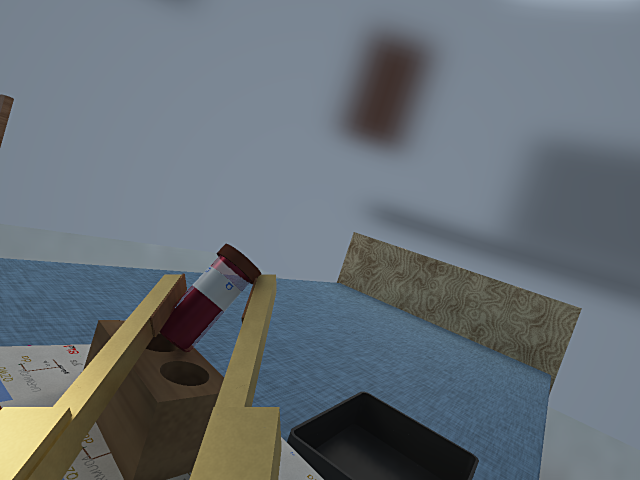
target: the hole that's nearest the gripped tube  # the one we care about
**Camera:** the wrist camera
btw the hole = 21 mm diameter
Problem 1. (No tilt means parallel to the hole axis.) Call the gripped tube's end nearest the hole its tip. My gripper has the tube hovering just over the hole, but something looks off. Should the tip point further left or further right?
Further right.
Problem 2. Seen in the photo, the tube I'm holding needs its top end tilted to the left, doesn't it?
Yes
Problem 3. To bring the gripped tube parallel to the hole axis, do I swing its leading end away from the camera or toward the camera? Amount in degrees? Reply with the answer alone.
away, 16°
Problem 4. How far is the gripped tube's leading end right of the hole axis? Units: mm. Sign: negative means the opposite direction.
5.7
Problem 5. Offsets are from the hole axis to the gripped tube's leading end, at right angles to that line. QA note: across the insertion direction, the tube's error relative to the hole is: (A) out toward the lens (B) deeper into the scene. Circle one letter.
A
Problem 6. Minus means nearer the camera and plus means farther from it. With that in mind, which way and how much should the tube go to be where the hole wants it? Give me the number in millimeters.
+6.0 mm
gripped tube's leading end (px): (171,339)
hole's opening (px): (157,341)
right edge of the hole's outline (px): (179,346)
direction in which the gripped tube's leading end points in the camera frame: [-0.60, 0.73, -0.33]
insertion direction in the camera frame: [-0.32, 0.95, 0.05]
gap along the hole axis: 4.8 mm
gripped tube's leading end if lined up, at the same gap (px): (160,332)
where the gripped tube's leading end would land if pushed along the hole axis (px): (168,349)
